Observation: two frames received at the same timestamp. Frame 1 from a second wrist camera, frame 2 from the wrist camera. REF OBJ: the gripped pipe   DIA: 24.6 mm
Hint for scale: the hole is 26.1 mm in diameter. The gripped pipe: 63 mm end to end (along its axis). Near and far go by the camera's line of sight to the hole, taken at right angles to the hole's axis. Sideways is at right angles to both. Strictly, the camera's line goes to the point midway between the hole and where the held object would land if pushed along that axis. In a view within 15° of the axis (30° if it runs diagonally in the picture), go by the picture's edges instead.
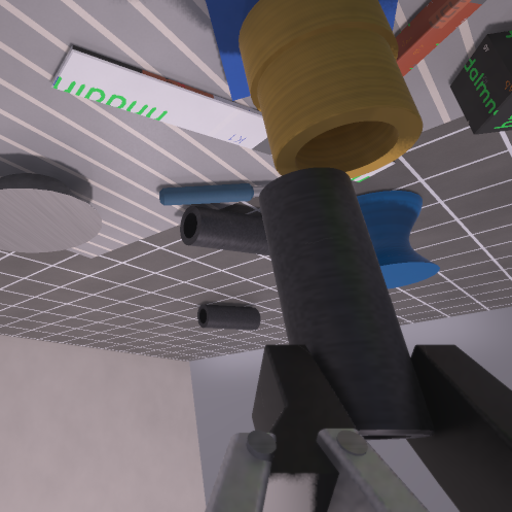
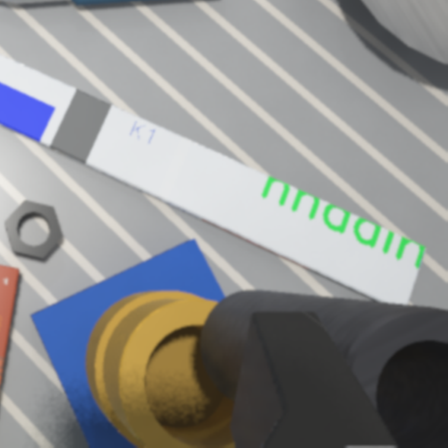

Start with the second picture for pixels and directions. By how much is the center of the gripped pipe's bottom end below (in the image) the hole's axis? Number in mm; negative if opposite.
-11.0
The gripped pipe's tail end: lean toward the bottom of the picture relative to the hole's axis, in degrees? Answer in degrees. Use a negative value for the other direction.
2
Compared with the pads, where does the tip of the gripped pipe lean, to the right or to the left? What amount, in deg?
0°
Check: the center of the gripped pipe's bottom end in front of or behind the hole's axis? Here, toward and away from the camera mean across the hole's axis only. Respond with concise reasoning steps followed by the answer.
The second picture: tip at [257, 348], hole at [202, 385]
The first picture: tip at [303, 191], hole at [344, 150]
Let g be the gap along the axis, d the offset away from the second picture's camera, and s the offset downward in the second picture
s ≈ -11.0 mm
In the second picture it looks 8.1 mm out along the axis: 0.27 g + 0.96 d + 0.11 s = 8.1
In the first picture it looks 7.8 mm out along the axis: 0.87 g - 0.38 d - 0.31 s = 7.8
Solving: g = 8.3 mm, d = 7.4 mm
Final answer: behind
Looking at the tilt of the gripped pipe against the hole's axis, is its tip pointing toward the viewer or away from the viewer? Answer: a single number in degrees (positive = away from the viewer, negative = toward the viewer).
-2
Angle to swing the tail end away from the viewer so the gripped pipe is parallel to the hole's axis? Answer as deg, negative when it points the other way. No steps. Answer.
-2
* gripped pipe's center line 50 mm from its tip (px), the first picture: [352, 374]
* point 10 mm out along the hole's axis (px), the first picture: [355, 181]
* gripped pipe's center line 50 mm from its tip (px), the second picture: [383, 387]
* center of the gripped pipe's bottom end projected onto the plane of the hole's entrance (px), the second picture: [244, 345]
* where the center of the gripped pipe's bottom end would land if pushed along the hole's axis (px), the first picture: [296, 167]
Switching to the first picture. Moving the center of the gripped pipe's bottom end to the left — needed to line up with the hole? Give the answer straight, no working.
no
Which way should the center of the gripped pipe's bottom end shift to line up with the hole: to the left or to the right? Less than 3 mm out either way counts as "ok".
right
